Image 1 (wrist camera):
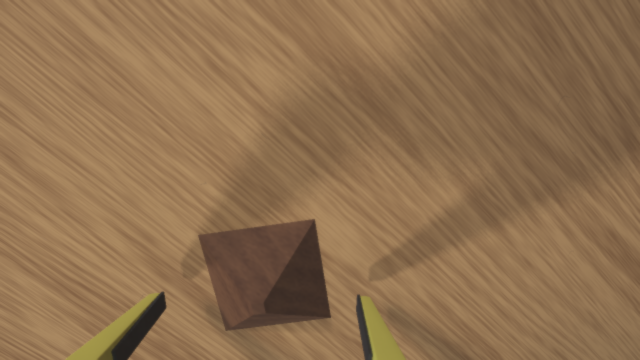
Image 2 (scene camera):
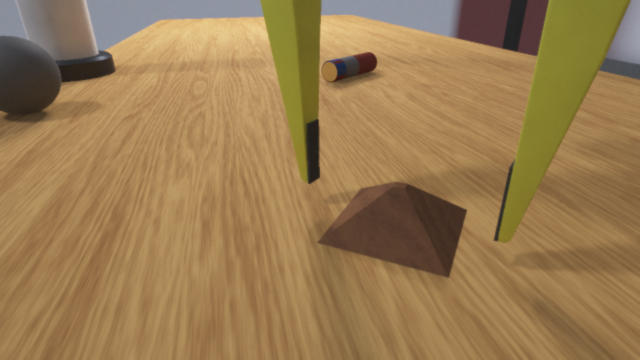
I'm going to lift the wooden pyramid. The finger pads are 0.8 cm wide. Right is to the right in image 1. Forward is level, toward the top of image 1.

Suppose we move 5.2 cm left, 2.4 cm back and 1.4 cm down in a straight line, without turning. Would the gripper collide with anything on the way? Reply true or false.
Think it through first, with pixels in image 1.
Path of the gripper's tip: (261, 300) to (158, 324)
Height above the table: 1.1 cm to -0.3 cm
After 2.1 cm, a finger hits the wooden pyramid at (311, 316).
Answer: true
